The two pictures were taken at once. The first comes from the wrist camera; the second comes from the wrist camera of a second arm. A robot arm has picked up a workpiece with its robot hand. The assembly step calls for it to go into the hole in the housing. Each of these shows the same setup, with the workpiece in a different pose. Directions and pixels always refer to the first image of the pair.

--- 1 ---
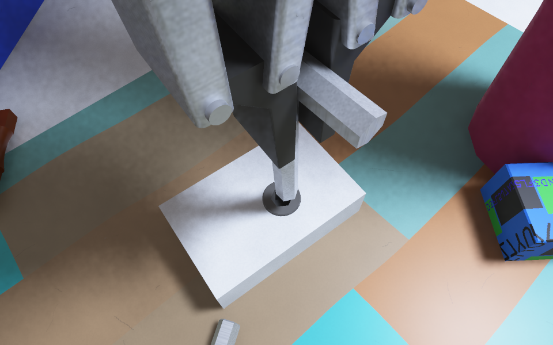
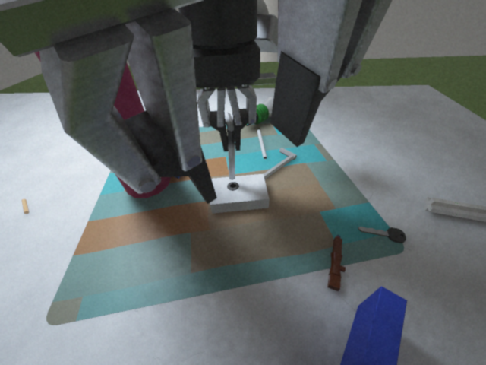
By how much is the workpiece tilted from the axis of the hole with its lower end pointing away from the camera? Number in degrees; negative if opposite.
4
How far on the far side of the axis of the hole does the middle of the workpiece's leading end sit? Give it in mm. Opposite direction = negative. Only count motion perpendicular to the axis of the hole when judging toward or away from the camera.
-2.8
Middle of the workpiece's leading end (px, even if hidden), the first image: (287, 191)

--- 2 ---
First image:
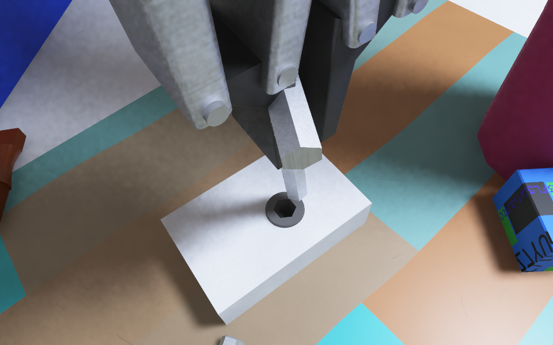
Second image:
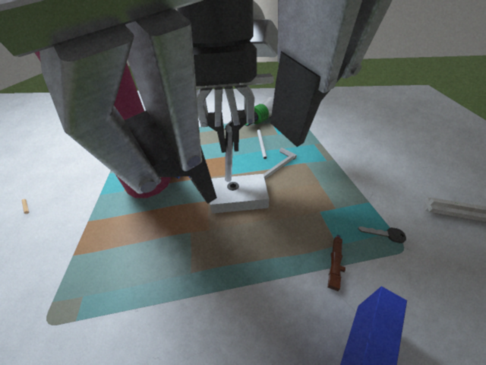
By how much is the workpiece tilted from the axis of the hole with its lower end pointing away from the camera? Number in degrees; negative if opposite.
7
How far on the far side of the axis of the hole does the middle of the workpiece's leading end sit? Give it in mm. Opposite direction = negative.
2.3
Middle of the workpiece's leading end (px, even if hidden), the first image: (296, 191)

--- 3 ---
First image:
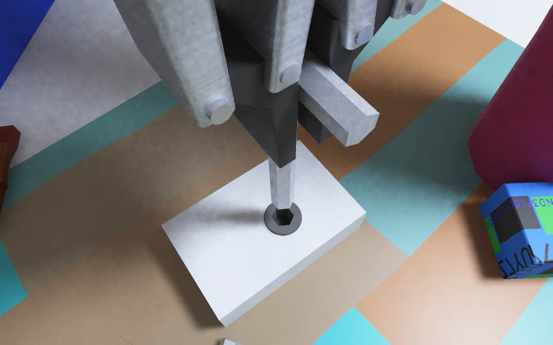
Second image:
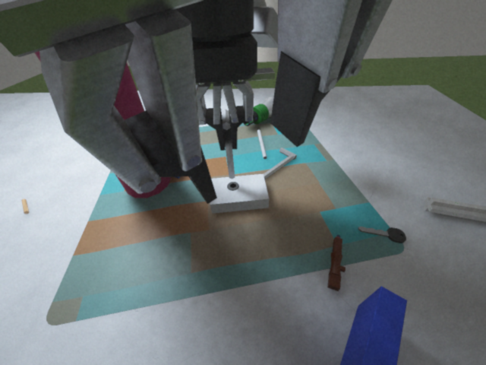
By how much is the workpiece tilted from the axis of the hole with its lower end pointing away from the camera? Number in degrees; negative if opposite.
0
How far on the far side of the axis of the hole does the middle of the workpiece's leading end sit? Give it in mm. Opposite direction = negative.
0.0
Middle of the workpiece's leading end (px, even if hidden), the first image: (282, 200)
